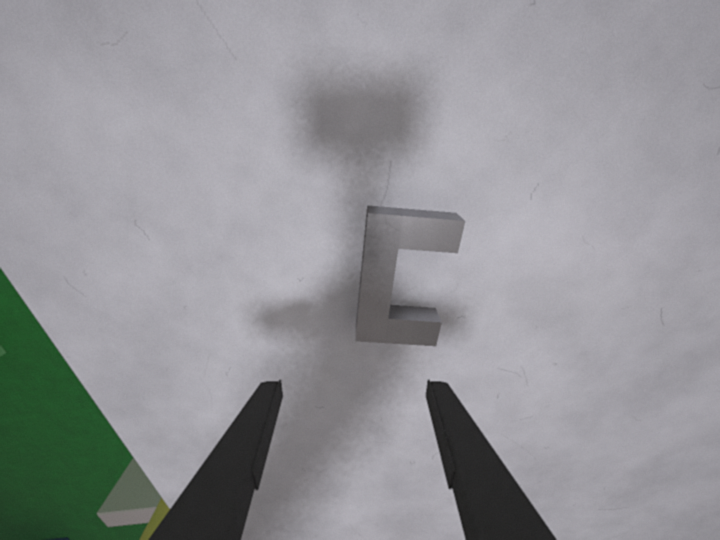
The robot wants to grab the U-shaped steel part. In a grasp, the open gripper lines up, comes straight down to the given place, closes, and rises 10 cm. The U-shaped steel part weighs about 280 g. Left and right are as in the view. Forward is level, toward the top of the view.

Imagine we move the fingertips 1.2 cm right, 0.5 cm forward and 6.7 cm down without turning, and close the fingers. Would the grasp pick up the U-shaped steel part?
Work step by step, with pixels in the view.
Open fingertips: (326, 291) and (424, 292)
Their height above the table: 0.6 cm
Way in: clear.
The fingers overlap it by 1.0 cm from their tips.
Width at the pads: 1.6 cm
Once gripped, the pads press on it head-on.
Weight: about 280 g
Center of mass: (395, 279), 1.4 cm horizontally from the middle of where it's gripped
The pads can hold that.
Answer: Yes.
